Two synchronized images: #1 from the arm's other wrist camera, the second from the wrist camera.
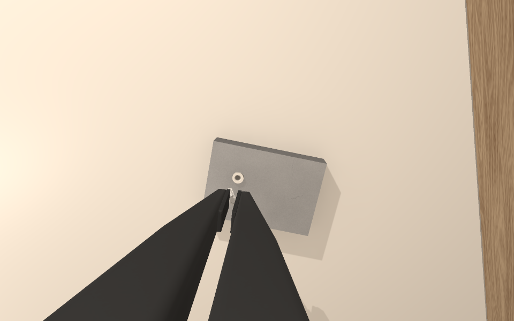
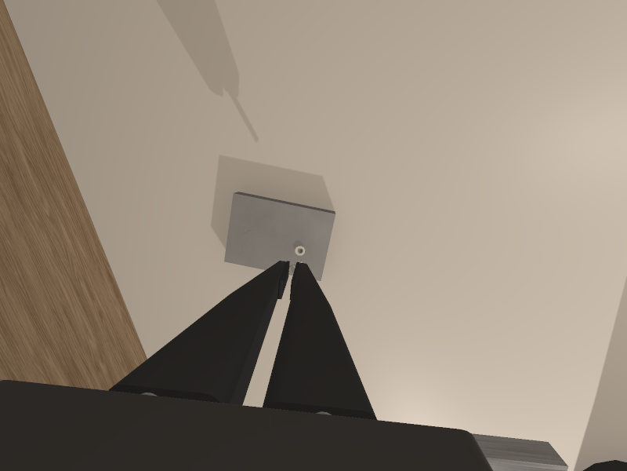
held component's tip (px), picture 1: (230, 189)
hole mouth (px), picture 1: (237, 178)
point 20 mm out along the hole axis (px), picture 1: (234, 188)
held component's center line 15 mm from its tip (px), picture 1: (233, 199)
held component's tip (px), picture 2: (300, 261)
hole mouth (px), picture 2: (300, 250)
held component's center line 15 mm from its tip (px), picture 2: (293, 268)
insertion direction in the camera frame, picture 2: [0.03, -0.22, 0.97]
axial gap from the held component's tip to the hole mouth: 24 mm
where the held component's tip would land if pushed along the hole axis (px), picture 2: (303, 251)
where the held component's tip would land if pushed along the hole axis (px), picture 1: (234, 177)
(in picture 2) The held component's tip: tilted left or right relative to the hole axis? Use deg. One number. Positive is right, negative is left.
13
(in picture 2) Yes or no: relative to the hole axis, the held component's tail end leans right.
no
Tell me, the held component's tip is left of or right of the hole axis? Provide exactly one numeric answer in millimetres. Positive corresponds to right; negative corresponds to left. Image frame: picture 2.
2
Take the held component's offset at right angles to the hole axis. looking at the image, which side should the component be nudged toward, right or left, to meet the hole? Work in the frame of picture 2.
left
